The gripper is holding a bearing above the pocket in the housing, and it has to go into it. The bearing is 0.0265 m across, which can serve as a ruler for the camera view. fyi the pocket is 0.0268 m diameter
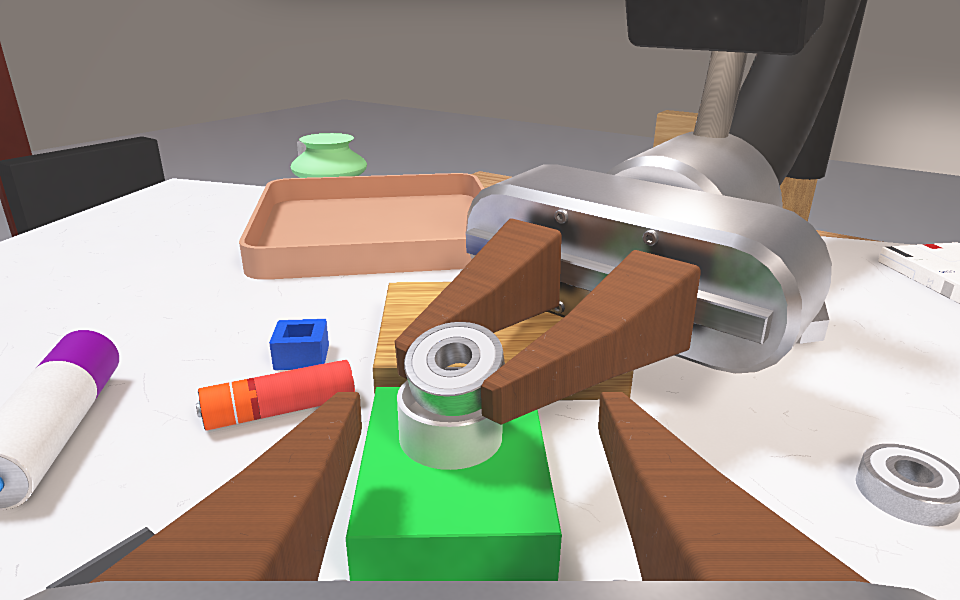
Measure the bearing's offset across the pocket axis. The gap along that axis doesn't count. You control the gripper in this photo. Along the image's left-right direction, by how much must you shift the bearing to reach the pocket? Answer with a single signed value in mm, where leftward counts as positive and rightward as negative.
+2.1 mm

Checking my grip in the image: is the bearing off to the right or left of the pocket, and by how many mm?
Right, 2.1 mm

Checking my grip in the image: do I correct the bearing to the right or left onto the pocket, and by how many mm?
Left, 2.1 mm

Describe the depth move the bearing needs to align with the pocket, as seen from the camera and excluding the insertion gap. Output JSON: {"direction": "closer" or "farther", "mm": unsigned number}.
{"direction": "farther", "mm": 1.6}

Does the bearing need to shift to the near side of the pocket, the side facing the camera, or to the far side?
far

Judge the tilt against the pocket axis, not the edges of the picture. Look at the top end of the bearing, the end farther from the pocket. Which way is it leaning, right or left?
Left

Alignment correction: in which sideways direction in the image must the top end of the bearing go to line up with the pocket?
Right

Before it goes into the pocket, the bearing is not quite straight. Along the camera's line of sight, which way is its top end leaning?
Toward the camera
